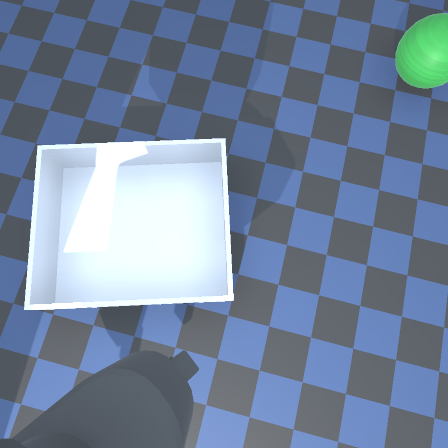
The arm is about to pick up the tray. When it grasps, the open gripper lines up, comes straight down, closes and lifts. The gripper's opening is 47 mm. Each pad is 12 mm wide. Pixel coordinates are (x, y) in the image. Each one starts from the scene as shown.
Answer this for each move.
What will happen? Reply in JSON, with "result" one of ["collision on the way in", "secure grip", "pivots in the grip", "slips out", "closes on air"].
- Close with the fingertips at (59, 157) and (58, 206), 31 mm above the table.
{"result": "collision on the way in"}
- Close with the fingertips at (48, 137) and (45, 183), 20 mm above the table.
{"result": "collision on the way in"}
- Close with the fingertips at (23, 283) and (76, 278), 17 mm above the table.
{"result": "secure grip"}
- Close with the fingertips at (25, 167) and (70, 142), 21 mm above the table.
{"result": "slips out"}
